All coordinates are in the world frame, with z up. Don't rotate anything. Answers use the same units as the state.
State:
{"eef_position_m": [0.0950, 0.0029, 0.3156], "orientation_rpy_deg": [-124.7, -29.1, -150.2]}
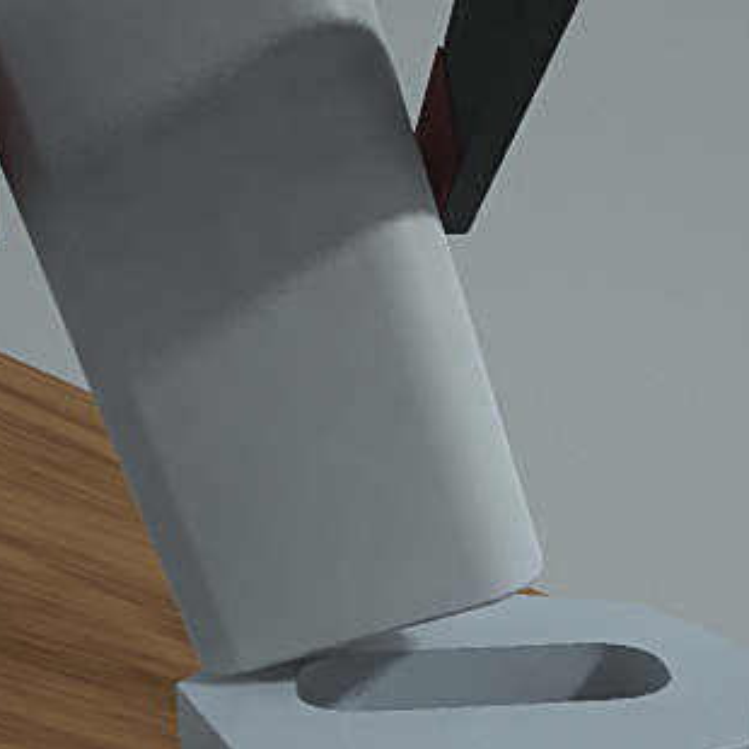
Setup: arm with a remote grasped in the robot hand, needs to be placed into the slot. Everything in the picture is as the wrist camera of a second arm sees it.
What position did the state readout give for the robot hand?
[0.0950, 0.0029, 0.3156]
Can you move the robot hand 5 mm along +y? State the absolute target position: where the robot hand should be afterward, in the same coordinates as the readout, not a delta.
[0.0950, 0.0079, 0.3156]
